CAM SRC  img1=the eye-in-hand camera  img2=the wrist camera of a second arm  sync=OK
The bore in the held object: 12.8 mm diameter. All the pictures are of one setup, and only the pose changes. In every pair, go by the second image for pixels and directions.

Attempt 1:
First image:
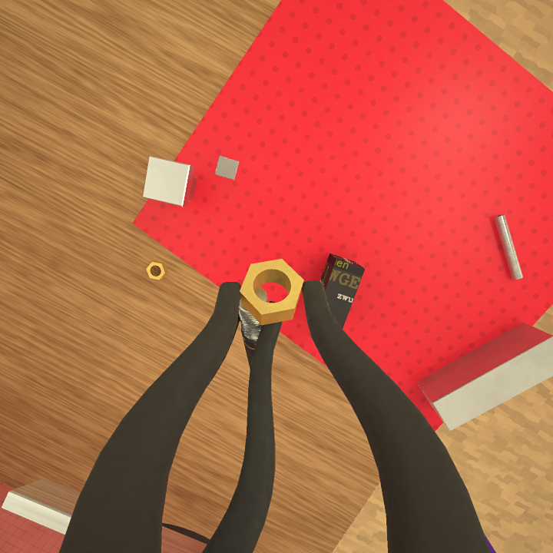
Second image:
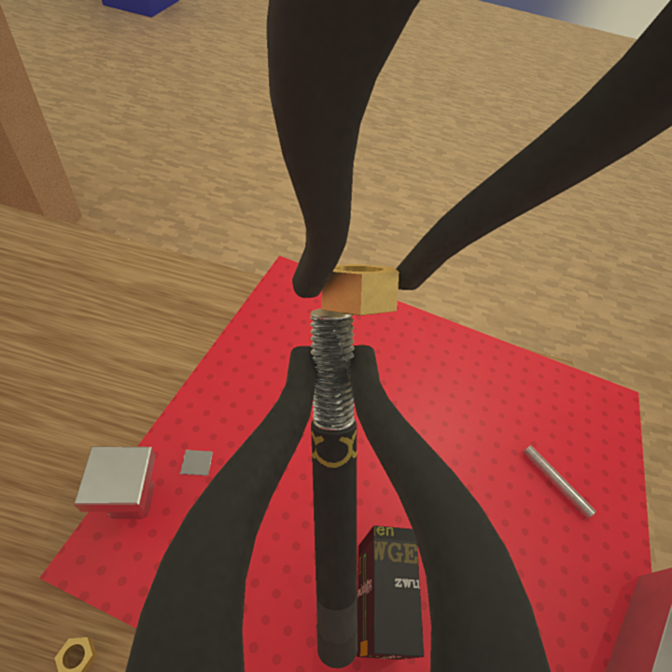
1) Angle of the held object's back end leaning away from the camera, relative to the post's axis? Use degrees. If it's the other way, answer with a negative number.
0

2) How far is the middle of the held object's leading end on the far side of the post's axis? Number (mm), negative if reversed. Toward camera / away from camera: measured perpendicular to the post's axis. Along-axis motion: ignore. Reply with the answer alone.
1.9
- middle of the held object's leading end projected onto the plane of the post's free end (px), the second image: (357, 310)

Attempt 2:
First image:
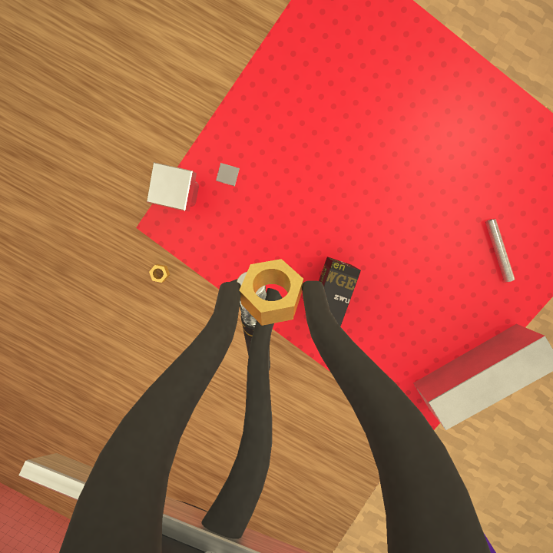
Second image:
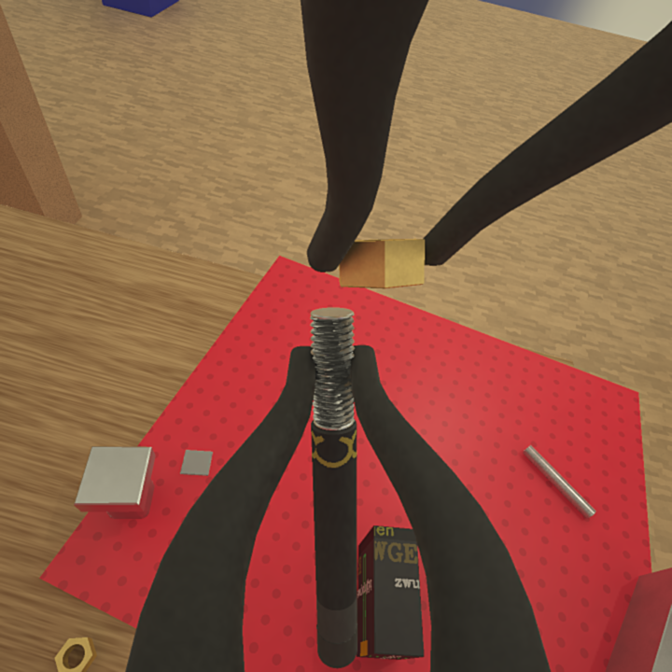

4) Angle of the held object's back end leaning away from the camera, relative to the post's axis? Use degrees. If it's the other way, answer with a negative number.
2

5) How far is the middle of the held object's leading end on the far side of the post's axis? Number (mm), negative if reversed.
-7.7
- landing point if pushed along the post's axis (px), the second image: (378, 318)

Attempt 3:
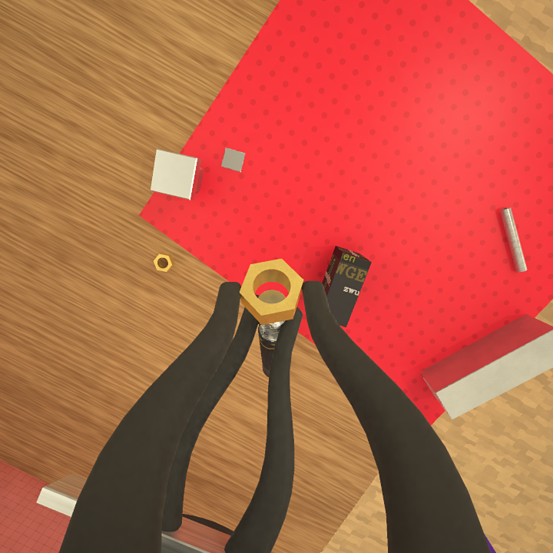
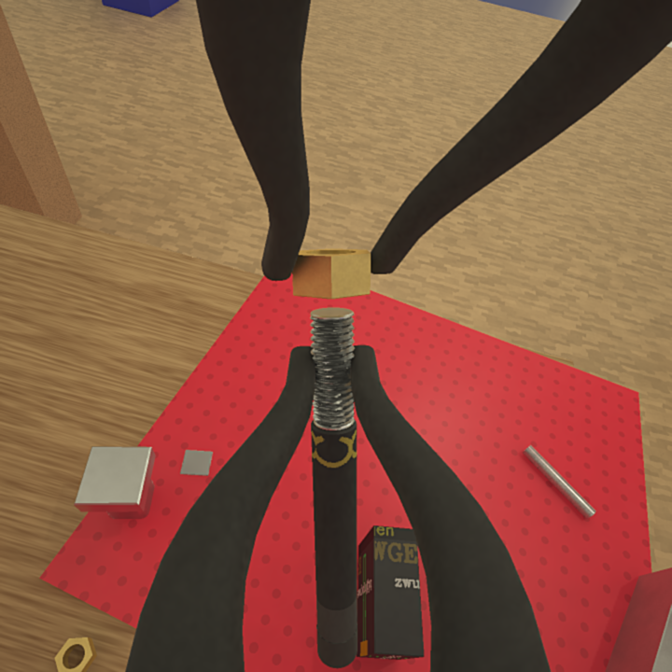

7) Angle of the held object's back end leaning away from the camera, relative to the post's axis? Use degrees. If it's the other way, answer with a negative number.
0

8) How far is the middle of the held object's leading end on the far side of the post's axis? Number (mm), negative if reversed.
0.0
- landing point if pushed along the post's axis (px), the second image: (332, 311)

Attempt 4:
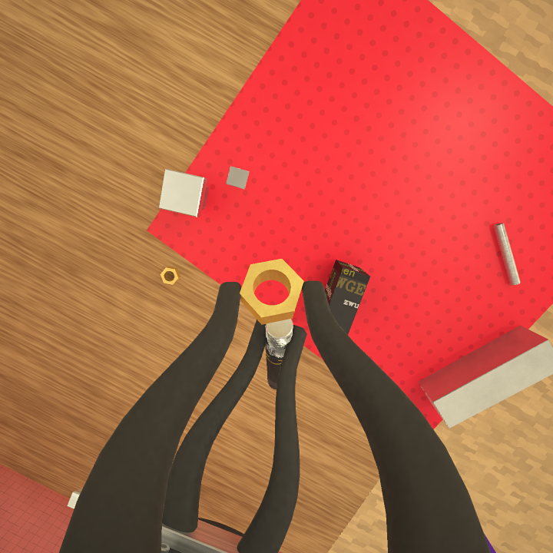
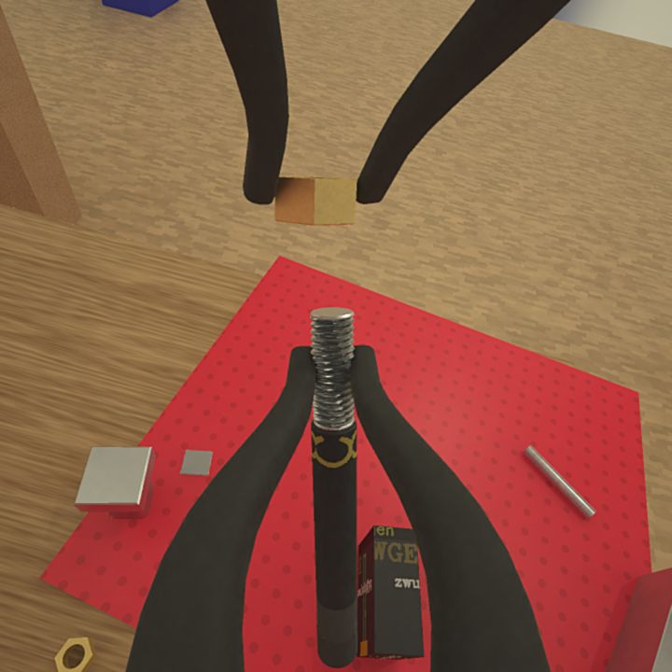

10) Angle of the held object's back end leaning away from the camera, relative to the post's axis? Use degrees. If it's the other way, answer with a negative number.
-5

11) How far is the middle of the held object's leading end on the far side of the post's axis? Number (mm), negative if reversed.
1.6
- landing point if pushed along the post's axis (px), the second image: (317, 310)

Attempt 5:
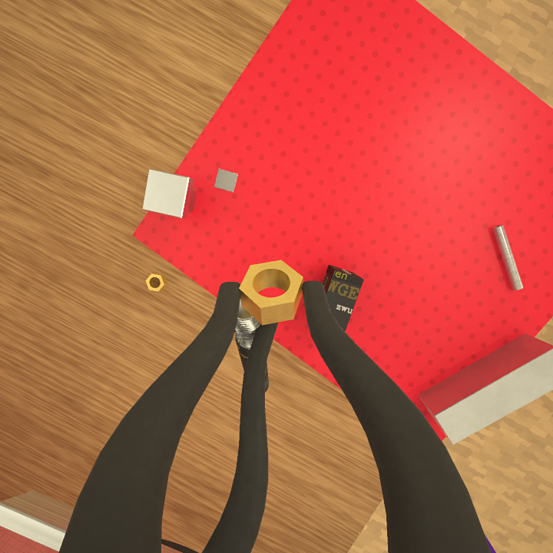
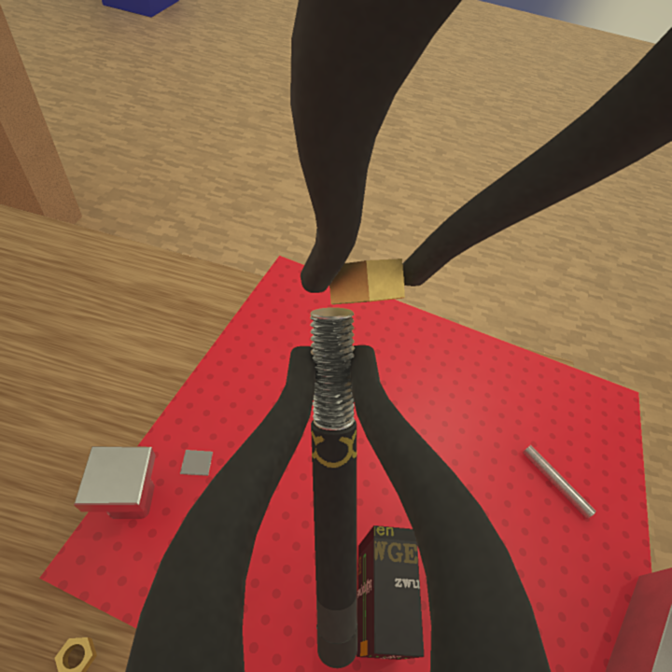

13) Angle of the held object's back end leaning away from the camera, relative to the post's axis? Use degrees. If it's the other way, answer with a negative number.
10

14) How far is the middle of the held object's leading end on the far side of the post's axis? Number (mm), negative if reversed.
4.0
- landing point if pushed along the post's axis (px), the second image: (366, 308)
